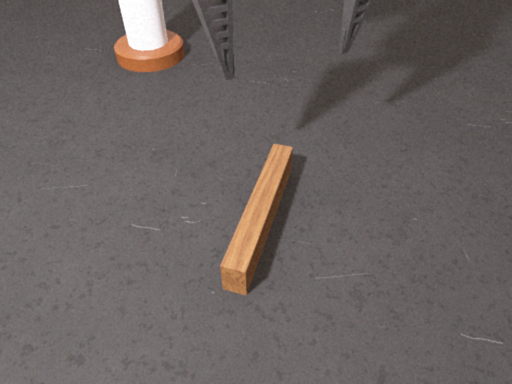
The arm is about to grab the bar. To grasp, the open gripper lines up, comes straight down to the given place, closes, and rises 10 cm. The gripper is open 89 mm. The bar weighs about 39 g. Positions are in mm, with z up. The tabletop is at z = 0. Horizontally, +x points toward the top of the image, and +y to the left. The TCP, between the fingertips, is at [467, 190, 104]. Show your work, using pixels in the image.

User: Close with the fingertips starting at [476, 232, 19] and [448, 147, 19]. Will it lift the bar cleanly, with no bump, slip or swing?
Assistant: Open fingertips: [237, 147] and [334, 167]
Their height above the table: 19 mm
Way in: clear.
The fingers overlap it by 9 mm from their tips.
Width at the pads: 17 mm
Once gripped, the pads press on it head-on.
Weight: about 39 g
Center of mass: [261, 210], 62 mm horizontally from the middle of where it's gripped
The pads can hold that.
Answer: Yes.
